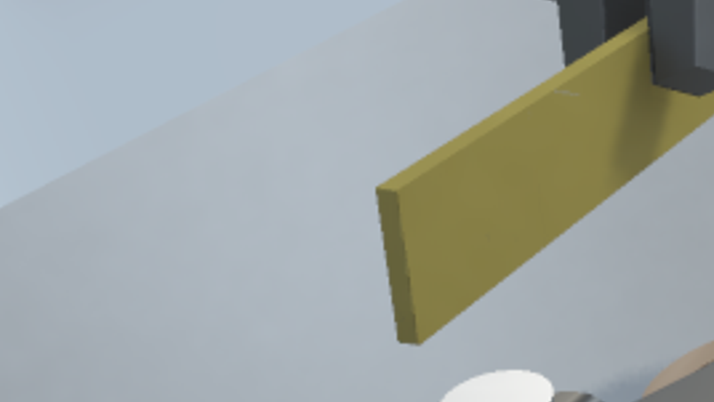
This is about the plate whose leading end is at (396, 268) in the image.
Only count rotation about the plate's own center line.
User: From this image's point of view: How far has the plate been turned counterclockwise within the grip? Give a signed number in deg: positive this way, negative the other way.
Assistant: -24

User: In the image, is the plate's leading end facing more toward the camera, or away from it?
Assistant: Toward

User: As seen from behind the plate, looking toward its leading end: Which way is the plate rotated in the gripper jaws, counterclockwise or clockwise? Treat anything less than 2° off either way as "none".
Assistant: Counterclockwise
